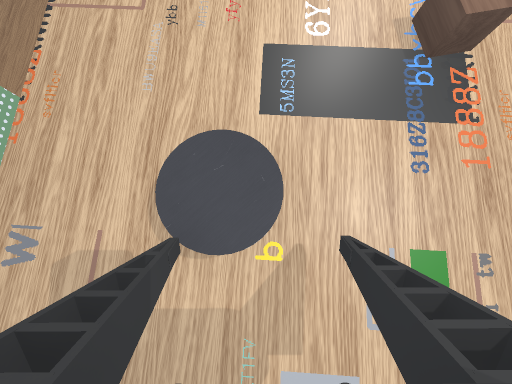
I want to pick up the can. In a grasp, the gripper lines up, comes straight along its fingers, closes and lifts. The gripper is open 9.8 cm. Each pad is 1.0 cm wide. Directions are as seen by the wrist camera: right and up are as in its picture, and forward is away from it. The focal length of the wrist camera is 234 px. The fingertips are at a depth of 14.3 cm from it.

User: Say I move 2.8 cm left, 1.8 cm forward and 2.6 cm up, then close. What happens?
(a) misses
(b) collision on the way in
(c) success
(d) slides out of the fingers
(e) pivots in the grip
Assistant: c

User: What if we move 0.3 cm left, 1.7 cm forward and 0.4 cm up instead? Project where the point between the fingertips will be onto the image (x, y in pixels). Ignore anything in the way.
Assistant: (254, 232)

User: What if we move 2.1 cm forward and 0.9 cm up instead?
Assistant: (258, 224)

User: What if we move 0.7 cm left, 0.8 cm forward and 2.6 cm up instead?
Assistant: (248, 201)
